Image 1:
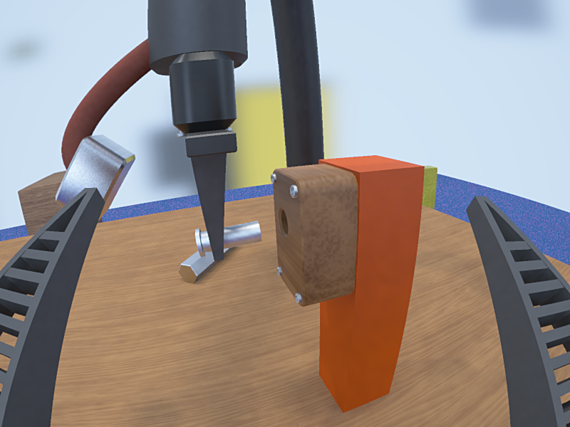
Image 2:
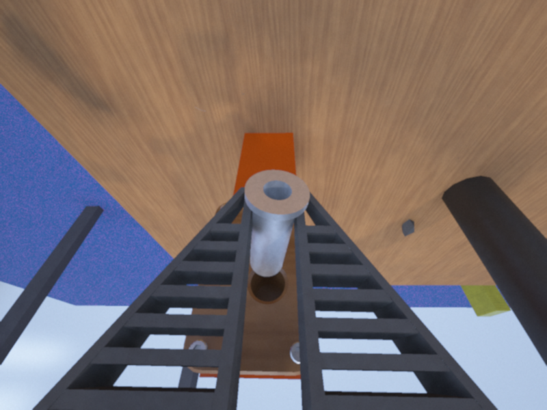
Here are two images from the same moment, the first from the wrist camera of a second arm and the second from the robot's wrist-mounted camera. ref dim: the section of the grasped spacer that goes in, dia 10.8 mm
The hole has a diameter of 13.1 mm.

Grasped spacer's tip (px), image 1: (259,231)
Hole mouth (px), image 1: (283,222)
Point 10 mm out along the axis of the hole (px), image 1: (264,225)
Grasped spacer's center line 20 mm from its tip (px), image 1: (221,238)
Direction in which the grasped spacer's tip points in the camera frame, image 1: [0.97, -0.19, 0.16]
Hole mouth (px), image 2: (267,282)
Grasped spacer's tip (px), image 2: (266,261)
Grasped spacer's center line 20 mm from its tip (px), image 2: (272,223)
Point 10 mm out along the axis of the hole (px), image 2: (266,272)
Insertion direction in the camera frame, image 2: [0.02, 0.63, 0.78]
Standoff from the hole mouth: 12.9 mm
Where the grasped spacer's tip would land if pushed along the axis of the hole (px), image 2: (267,275)
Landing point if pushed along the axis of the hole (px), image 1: (283,227)
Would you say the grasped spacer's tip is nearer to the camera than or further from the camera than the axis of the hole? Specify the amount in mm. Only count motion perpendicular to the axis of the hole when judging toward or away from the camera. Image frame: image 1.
0.9 mm further
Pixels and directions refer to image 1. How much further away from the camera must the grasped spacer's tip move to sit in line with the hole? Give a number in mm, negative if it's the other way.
-0.9
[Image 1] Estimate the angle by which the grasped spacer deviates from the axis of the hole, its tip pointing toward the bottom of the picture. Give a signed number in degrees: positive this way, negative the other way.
-2
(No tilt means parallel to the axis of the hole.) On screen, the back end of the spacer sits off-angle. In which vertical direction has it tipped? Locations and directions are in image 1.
Down
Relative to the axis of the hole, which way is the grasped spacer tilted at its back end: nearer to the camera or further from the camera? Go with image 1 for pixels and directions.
Further
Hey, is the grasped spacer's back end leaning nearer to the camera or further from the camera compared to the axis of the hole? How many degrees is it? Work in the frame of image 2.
4 degrees further
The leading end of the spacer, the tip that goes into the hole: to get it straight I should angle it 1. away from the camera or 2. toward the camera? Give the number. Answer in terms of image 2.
1
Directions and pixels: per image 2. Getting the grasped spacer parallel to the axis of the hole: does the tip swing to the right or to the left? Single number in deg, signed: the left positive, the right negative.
-7
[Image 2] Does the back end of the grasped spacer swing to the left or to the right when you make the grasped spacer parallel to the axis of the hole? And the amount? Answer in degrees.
7 degrees left
